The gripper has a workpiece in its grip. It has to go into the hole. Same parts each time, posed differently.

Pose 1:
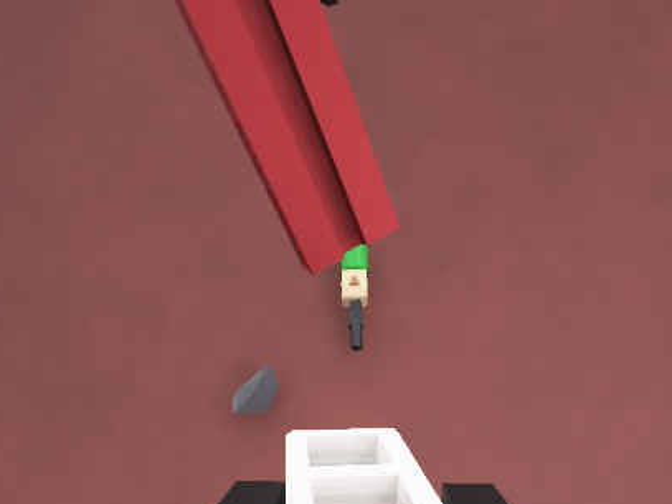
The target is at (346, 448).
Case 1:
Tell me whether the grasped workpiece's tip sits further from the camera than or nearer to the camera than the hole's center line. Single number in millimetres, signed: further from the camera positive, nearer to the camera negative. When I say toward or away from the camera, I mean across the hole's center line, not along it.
4.6

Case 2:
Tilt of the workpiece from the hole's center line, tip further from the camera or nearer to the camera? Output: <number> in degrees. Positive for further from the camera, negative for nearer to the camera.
8
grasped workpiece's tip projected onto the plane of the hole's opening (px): (345, 442)

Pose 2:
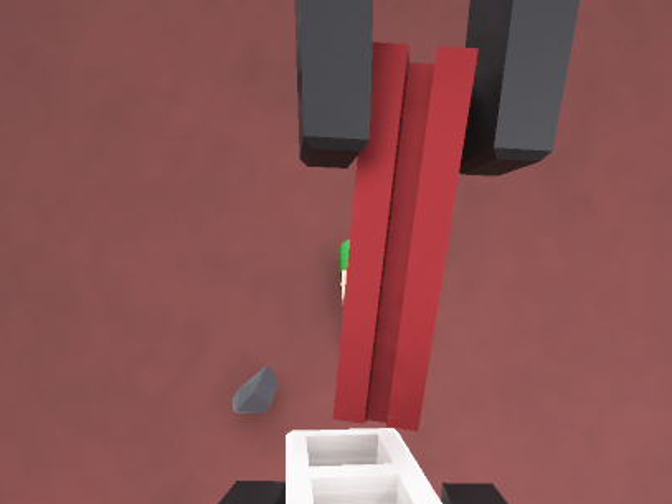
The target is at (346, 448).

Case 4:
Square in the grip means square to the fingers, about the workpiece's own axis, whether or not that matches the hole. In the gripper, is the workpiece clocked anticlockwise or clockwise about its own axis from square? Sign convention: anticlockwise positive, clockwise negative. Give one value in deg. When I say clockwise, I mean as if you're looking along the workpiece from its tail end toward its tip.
-16

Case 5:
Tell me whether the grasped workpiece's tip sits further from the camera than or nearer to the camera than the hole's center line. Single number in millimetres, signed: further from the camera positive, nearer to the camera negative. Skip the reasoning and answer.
-1.5

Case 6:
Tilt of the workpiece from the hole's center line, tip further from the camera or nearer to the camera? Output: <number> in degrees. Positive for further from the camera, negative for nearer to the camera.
-9
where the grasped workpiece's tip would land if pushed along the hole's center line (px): (377, 451)

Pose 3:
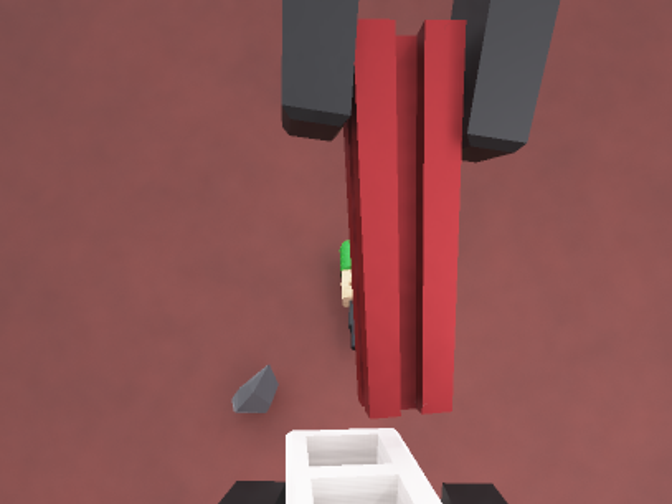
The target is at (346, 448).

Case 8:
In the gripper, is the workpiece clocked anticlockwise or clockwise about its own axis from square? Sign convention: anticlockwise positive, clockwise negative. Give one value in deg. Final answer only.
0

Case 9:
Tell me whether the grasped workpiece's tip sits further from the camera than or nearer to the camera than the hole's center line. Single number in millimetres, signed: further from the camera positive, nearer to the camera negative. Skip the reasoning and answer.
3.1

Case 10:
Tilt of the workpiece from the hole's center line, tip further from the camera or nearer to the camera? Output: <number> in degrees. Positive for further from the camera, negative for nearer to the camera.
-3
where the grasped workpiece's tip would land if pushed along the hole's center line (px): (399, 446)

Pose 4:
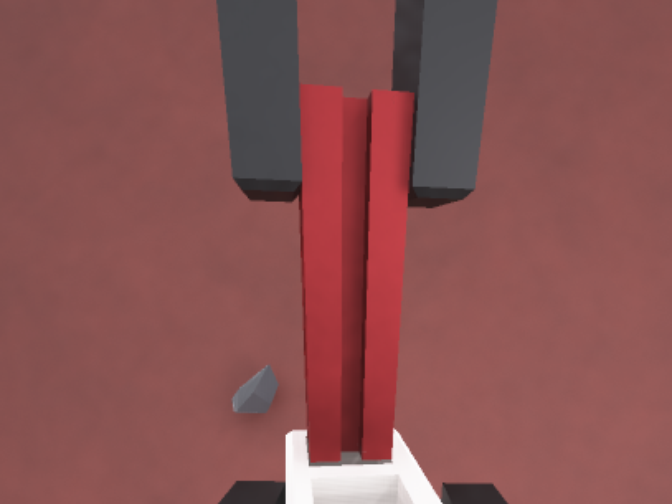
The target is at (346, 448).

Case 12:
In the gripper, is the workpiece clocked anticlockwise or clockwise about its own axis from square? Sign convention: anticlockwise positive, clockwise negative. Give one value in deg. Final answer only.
0

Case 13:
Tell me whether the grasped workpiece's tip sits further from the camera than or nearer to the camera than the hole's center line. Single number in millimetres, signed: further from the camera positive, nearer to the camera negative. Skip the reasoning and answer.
0.0

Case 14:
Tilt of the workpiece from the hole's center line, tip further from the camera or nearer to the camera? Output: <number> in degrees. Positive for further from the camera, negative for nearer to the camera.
0
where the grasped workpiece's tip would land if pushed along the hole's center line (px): (346, 448)

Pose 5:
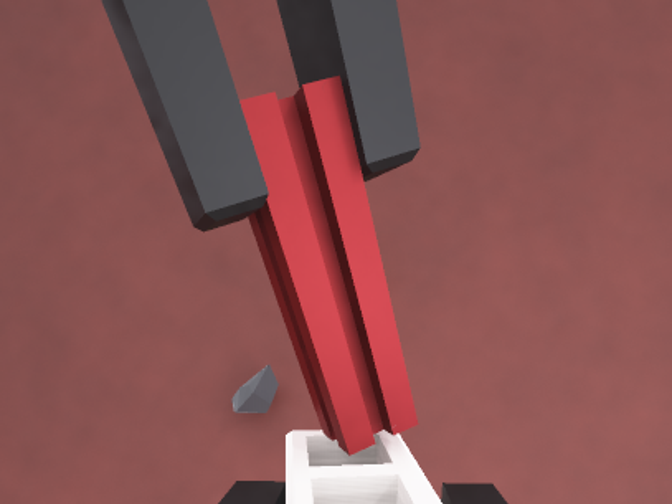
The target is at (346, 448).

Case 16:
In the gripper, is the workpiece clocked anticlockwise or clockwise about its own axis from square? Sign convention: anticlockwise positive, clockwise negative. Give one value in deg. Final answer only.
0

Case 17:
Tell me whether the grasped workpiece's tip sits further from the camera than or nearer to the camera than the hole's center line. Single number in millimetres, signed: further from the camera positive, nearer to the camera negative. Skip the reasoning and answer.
5.4

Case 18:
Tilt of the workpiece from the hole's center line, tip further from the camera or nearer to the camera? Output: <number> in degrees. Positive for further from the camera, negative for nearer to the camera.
4
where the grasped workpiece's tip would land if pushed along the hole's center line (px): (368, 441)

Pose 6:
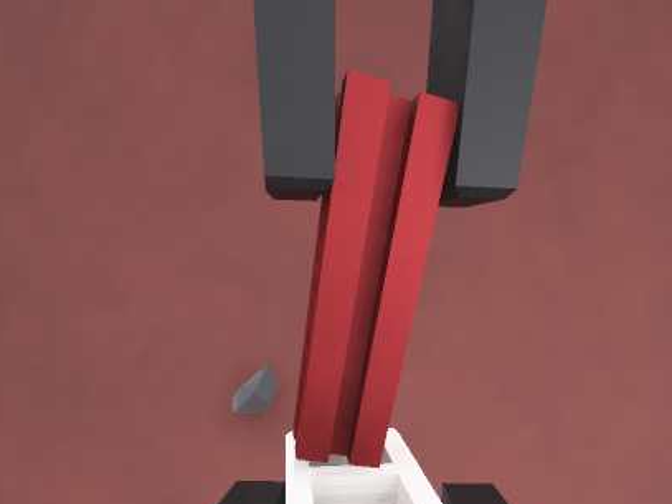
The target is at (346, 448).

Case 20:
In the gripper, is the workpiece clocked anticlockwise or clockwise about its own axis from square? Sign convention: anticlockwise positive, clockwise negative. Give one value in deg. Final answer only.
0

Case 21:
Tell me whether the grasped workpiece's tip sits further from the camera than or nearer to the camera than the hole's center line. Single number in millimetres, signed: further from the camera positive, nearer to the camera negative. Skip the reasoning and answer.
-3.7

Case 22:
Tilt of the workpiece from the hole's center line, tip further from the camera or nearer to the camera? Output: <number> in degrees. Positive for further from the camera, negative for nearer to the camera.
-1
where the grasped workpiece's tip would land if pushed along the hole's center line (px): (333, 454)

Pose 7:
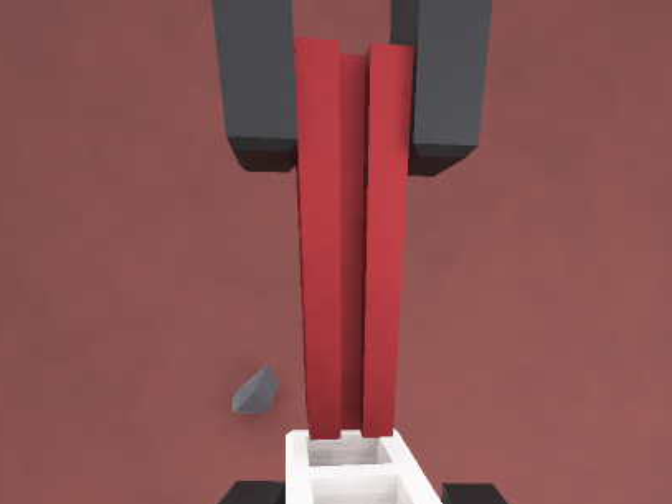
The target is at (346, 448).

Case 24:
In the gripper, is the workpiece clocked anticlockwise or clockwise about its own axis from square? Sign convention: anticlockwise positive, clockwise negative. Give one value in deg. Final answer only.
0

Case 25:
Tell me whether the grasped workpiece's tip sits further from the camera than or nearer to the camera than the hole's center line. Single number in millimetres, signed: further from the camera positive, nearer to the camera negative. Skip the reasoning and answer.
0.0

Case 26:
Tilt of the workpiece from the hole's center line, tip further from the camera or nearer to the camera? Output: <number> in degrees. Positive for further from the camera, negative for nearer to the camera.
0
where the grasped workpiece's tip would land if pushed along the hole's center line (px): (346, 448)

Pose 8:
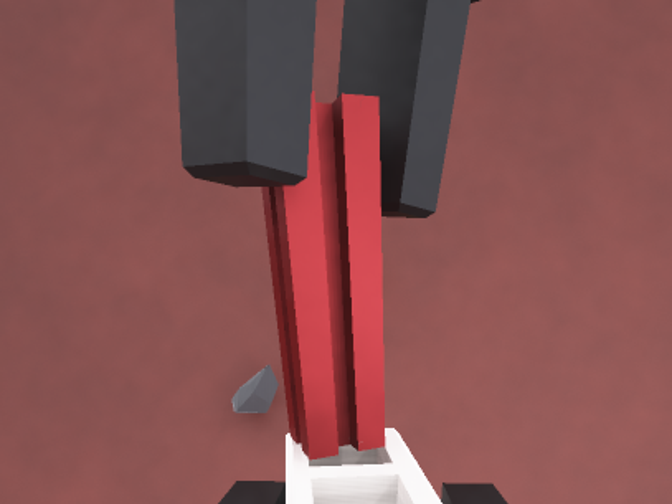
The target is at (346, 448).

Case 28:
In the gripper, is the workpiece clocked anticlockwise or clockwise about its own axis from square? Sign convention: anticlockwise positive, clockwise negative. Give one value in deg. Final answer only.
-22

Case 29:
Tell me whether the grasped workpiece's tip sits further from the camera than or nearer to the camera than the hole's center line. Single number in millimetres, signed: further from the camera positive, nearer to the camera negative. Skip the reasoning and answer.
2.5

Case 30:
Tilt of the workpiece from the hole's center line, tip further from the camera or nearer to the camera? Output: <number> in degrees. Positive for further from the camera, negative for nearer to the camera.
-2
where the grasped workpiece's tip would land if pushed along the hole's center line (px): (335, 445)
